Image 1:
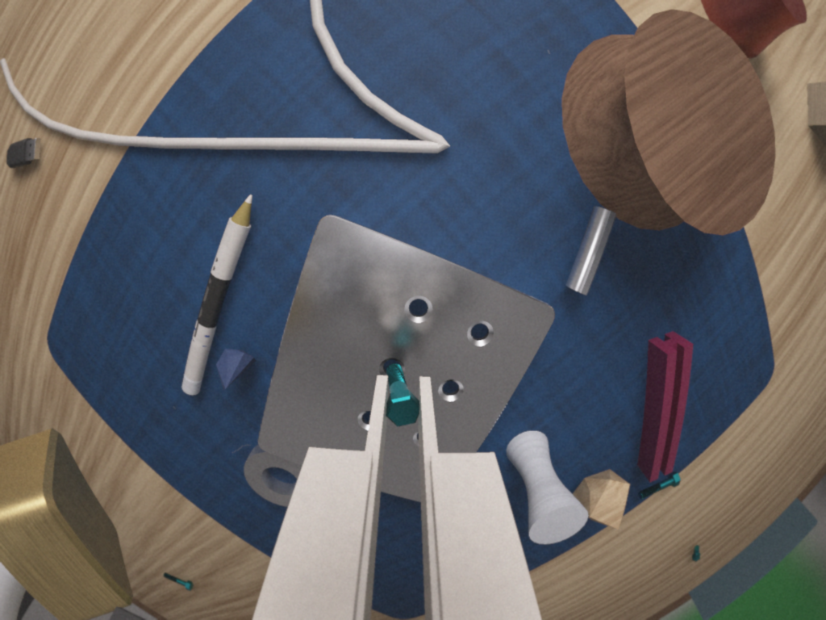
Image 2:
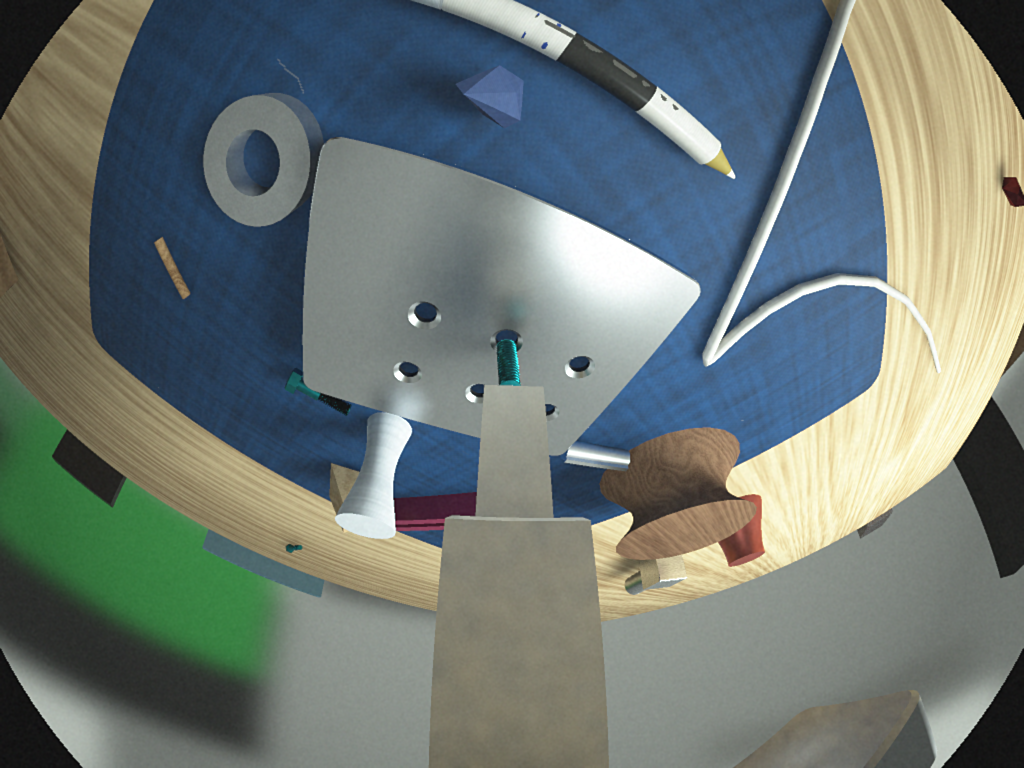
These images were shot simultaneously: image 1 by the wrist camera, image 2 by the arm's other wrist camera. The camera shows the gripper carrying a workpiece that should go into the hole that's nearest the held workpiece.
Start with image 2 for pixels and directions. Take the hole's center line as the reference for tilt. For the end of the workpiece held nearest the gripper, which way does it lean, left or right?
right
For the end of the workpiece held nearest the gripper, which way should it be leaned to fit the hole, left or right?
left
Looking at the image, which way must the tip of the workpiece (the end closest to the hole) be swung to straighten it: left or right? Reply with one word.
right
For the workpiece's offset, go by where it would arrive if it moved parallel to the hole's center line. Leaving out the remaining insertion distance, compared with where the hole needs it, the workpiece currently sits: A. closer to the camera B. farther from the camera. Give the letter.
B
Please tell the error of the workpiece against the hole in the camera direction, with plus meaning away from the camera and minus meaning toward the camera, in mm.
+0.9 mm
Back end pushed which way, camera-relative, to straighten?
Toward the camera.
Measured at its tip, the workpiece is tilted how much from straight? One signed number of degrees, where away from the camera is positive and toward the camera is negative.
-7°
